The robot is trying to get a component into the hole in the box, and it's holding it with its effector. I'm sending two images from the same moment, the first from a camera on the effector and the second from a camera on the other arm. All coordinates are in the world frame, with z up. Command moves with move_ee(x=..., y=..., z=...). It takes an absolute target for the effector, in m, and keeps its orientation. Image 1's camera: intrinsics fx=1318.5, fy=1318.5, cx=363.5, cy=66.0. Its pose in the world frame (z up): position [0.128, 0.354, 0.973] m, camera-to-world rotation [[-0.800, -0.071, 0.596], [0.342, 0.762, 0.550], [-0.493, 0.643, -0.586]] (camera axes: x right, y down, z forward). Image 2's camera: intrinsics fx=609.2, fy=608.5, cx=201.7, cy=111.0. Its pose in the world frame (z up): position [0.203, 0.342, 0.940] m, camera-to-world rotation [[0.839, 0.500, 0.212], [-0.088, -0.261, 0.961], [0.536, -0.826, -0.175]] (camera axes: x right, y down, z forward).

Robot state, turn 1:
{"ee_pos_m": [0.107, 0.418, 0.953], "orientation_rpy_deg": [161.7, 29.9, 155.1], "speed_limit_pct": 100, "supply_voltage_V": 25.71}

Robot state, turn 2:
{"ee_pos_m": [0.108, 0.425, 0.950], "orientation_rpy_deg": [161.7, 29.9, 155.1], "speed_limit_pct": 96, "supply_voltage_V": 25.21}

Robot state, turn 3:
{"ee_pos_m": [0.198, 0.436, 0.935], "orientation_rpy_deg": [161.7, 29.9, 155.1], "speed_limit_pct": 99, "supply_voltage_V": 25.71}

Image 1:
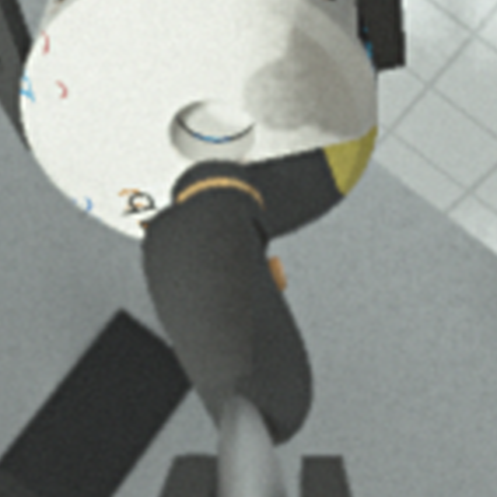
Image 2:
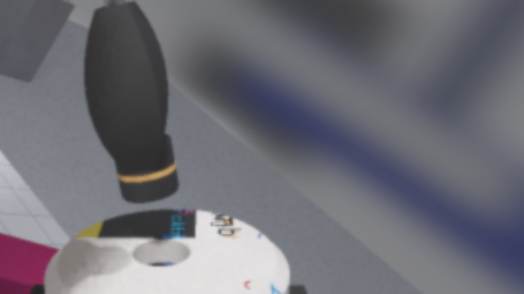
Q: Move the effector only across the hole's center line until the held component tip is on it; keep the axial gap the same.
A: move_ee(x=0.199, y=0.437, z=0.936)
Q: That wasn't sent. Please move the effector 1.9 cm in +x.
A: move_ee(x=0.217, y=0.436, z=0.935)
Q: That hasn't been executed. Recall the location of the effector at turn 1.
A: [0.107, 0.418, 0.953]
